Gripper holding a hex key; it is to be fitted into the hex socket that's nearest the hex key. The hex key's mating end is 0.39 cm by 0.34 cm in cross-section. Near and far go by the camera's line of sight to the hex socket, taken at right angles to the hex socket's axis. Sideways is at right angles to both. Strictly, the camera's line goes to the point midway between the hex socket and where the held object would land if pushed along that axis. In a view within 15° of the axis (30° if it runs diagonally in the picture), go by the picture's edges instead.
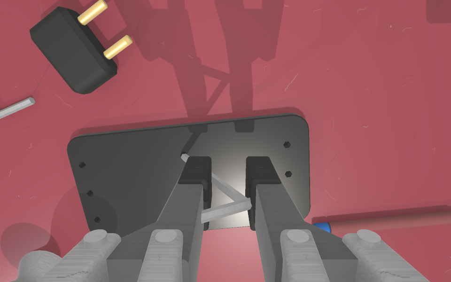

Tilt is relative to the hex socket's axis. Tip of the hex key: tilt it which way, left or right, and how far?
24.8° to the right

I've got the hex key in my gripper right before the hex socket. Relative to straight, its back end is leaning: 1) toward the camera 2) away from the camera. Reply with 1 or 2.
1

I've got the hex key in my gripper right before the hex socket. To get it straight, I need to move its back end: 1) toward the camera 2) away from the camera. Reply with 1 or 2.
2
